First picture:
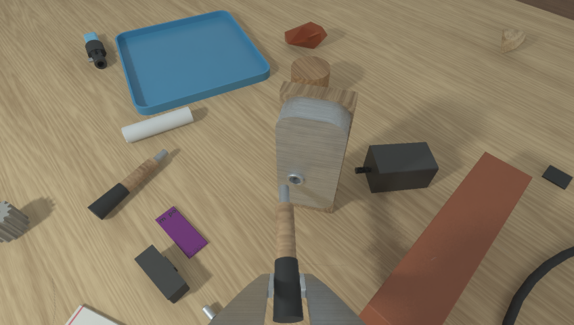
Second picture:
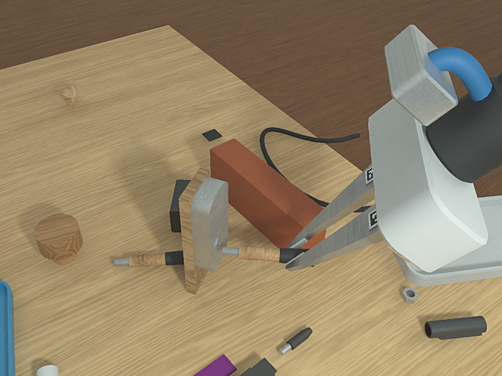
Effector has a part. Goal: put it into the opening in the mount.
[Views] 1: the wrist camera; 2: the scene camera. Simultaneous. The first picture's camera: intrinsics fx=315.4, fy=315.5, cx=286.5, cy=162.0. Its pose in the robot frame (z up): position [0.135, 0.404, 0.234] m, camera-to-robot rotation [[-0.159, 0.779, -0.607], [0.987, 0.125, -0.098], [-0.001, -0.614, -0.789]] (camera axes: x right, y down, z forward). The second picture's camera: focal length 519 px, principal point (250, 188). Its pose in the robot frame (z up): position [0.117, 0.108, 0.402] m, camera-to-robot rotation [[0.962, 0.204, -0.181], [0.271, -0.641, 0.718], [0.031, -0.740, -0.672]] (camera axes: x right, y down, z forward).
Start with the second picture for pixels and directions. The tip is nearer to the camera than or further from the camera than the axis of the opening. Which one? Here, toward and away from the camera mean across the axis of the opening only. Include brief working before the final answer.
The second picture: tip at (222, 250), opening at (218, 243)
The first picture: tip at (283, 187), opening at (295, 180)
Let g be the gap along the axis, d the offset away from the second picture's camera, and s the offset downward in the second picture
s ≈ 4.9 mm
In the second picture it looks 5.3 mm out along the axis: 0.96 g + 0.26 d = 5.3
In the first picture it looks -6.0 mm across the axis (right is positive): 0.72 d - 0.69 s = -6.0
Solving: g = 6.5 mm, d = -3.6 mm
Answer: nearer
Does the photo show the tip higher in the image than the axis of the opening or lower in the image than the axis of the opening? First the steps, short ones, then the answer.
Tip at (222, 250), opening at (218, 243)
Gap along the axis ≈ 6.4 mm
Pushed straight in, it lands at (215, 248)
Its miss has a component of 5.8 px toward the bottom of the picture
Scale that way ≈ 1.17 px/mm
Offset = 5.8 / 1.17 = 5.0 mm
Answer: lower
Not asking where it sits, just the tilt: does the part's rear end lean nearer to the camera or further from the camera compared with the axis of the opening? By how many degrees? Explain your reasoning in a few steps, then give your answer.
If it were straight, the part would be seen about 75° from end-on
It's seen about 85° from end-on
Its rear end leans 85 - 75 = 10° further from the camera, so its tip points nearer to the camera
Answer: 10 degrees further
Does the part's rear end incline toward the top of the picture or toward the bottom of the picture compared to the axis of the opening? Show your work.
Tip at (222, 250)
50 mm back along its center line: (281, 255)
If it were straight, that would be at (278, 267)
The difference has a component of 12.6 px toward the top of the picture
At about 1.2 px/mm, that's 12.6 / 1.2 = 10.5 mm
Its rear end leans asin(10.5 / 50) = 12° that way, so its tip points toward the bottom of the picture
Answer: up
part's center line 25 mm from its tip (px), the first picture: (284, 222)
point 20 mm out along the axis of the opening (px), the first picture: (288, 206)
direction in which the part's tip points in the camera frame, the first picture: [-0.03, -0.78, 0.62]
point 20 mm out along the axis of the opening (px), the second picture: (240, 250)
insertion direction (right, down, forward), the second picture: [-0.94, -0.25, 0.23]
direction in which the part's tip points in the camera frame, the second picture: [-1.00, -0.07, 0.04]
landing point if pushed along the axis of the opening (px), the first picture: (286, 179)
